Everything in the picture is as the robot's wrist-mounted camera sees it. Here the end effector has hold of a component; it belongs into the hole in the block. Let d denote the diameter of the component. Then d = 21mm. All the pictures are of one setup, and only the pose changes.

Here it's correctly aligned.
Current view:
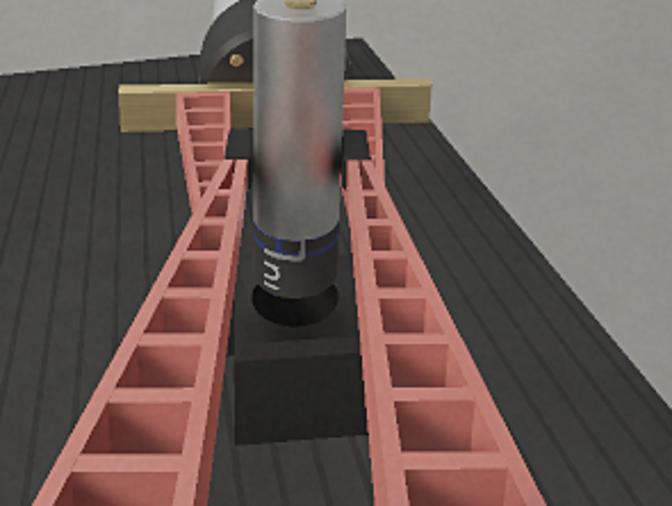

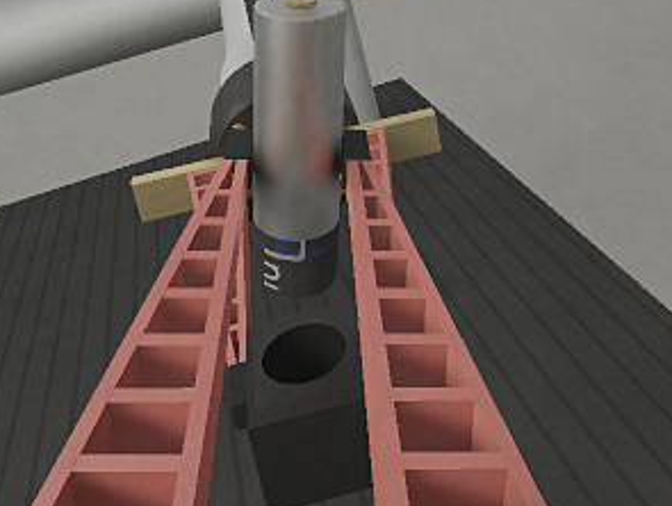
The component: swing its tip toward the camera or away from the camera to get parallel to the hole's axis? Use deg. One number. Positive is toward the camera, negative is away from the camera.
6
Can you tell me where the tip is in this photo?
[295, 271]

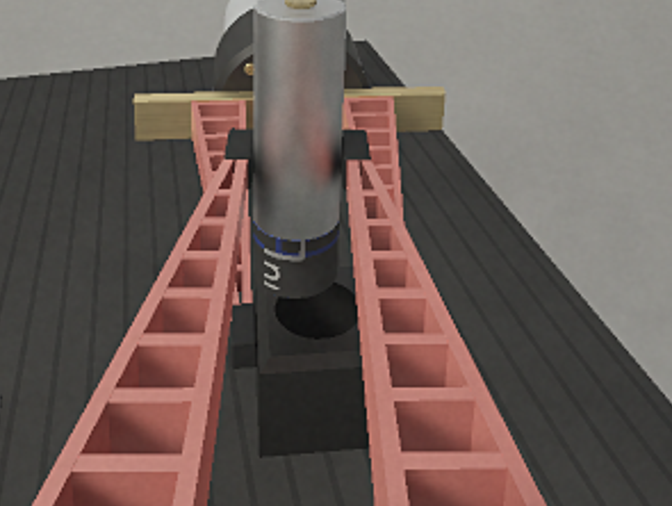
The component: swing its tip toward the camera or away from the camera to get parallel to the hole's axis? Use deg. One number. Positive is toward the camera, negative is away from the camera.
0
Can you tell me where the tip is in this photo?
[295, 271]

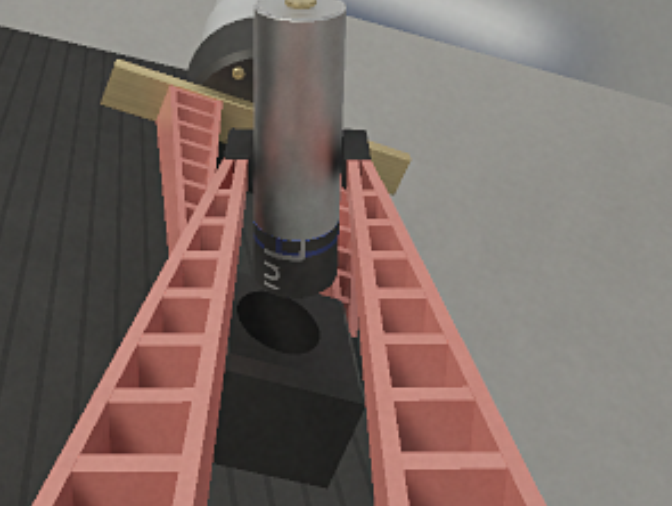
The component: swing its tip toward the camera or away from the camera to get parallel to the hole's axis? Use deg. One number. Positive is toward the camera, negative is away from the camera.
9
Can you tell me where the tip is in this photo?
[295, 271]

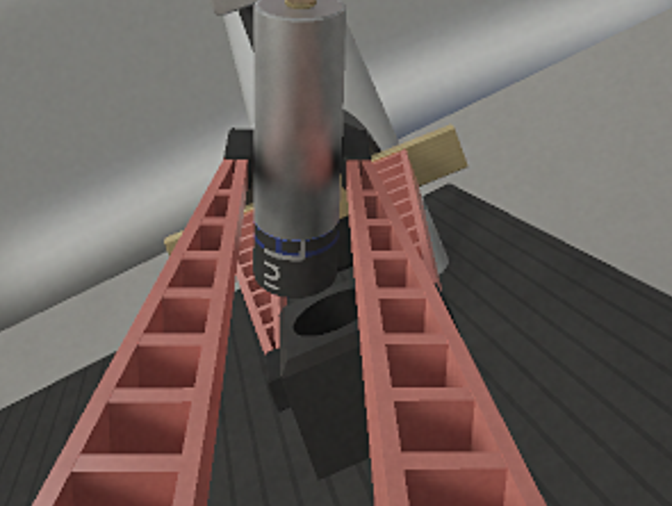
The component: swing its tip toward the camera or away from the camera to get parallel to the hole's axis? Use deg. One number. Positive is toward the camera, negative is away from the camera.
20
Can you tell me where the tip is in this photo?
[295, 271]

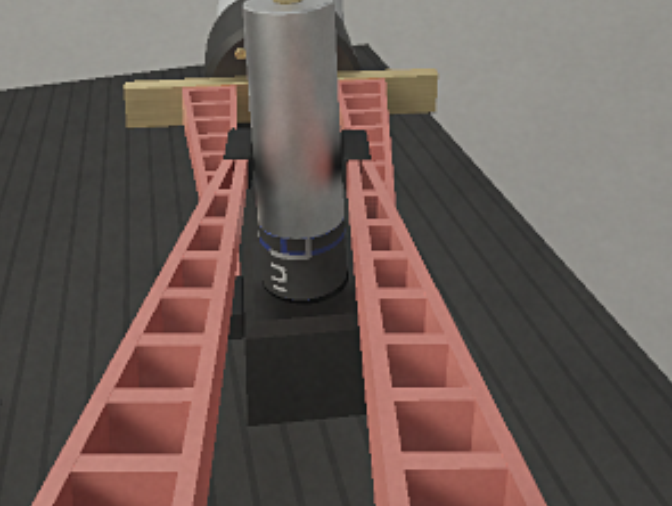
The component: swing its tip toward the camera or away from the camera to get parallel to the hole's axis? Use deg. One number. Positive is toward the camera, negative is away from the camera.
-2
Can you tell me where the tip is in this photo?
[304, 274]

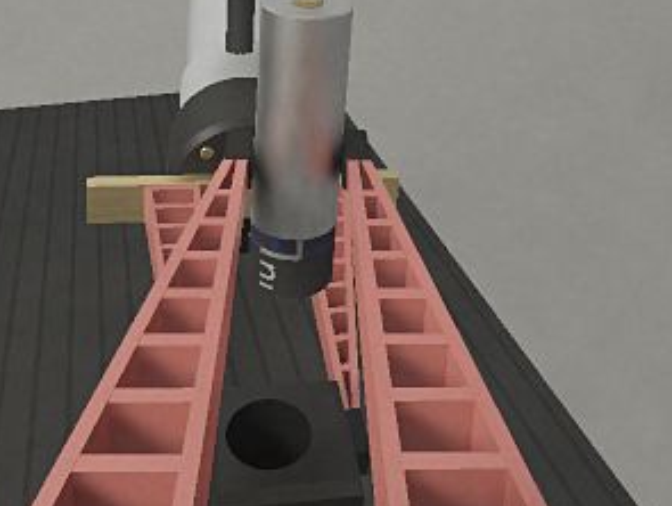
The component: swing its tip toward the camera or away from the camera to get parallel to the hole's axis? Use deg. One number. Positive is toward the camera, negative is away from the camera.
0
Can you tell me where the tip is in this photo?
[290, 272]

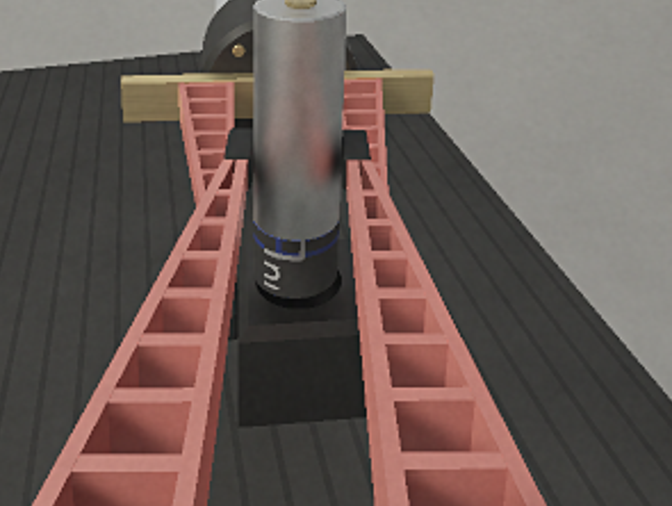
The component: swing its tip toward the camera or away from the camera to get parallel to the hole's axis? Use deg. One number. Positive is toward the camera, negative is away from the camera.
0
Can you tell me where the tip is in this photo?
[295, 271]
